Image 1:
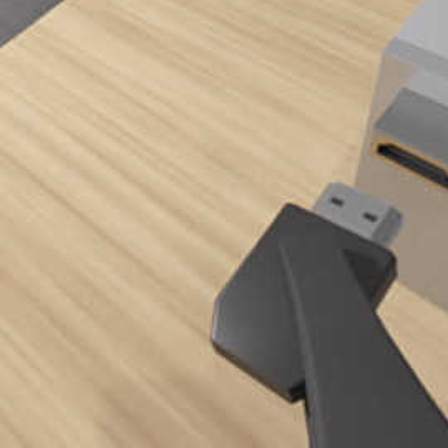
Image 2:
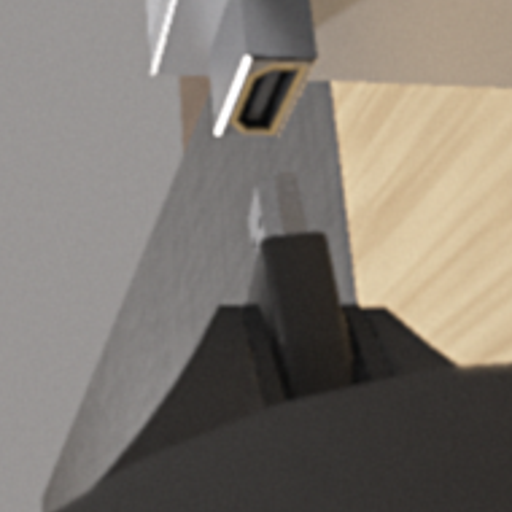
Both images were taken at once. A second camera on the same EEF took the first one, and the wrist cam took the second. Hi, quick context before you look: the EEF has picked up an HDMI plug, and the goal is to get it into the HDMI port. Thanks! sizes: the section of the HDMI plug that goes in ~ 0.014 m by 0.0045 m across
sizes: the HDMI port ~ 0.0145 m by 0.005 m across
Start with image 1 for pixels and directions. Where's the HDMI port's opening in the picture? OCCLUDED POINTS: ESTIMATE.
[415, 164]
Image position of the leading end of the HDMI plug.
[365, 199]
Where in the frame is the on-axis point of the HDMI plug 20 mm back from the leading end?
[308, 284]
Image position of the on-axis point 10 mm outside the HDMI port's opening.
[389, 200]
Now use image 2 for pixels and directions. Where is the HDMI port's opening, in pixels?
[264, 100]
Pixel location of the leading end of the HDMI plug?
[270, 200]
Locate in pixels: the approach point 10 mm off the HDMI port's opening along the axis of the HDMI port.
[272, 172]
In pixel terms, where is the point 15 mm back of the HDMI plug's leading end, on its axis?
[291, 316]
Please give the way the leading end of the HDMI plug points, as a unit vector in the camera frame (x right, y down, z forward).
[-0.12, -0.89, 0.44]
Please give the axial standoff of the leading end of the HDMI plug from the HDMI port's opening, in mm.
12.0
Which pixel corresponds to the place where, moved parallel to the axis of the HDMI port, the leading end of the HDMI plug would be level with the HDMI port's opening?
[261, 114]
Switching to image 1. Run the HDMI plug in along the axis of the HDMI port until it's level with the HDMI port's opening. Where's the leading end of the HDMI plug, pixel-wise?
[397, 156]
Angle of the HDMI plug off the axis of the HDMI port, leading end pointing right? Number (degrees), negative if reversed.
-2
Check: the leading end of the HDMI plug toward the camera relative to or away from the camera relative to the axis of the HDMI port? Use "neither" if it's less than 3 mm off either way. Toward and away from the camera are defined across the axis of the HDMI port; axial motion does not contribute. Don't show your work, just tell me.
neither
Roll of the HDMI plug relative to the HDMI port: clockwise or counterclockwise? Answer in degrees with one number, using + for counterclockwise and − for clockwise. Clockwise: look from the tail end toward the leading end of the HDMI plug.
8
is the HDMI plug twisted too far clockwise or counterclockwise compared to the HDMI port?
counterclockwise
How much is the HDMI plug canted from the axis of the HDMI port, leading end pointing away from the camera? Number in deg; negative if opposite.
-4
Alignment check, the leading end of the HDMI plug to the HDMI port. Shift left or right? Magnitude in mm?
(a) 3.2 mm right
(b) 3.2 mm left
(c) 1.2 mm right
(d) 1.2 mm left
a
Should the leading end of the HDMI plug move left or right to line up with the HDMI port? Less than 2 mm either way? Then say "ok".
right
